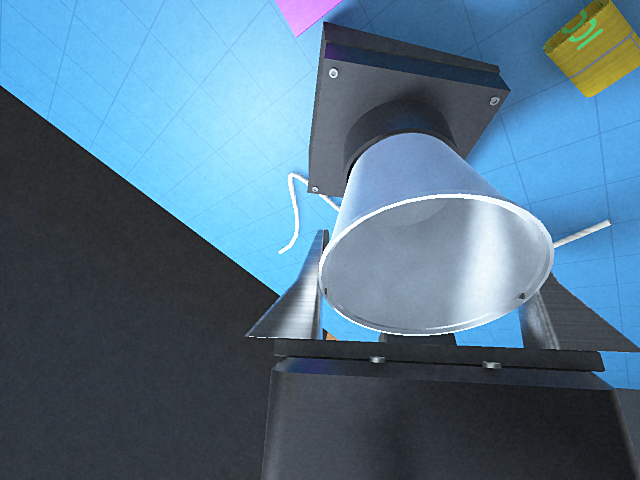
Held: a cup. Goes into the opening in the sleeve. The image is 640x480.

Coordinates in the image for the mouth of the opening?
[399, 180]

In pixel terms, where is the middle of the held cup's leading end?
[401, 185]

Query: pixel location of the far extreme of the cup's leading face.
[408, 224]

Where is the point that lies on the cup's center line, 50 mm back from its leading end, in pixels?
[419, 259]

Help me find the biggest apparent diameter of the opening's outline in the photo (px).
113 px

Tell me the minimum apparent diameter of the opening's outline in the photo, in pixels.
81 px

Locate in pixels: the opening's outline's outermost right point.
[457, 168]

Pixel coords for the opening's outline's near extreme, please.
[391, 134]

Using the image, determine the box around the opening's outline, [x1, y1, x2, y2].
[346, 132, 456, 216]

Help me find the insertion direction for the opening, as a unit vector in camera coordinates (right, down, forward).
[0.07, -0.80, 0.60]

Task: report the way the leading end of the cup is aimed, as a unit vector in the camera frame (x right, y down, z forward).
[0.09, -0.69, 0.72]

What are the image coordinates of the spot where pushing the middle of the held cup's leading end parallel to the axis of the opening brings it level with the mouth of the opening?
[399, 170]

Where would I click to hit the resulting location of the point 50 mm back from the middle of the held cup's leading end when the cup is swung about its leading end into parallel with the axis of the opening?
[416, 271]

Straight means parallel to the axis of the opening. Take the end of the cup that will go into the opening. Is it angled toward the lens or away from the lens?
Away from the lens

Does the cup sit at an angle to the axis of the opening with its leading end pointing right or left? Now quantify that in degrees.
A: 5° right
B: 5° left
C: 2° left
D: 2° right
C

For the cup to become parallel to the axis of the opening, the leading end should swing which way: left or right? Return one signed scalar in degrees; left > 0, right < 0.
-2

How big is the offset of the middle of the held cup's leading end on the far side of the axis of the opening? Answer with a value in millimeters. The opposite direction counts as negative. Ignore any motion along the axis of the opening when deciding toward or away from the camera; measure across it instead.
-7
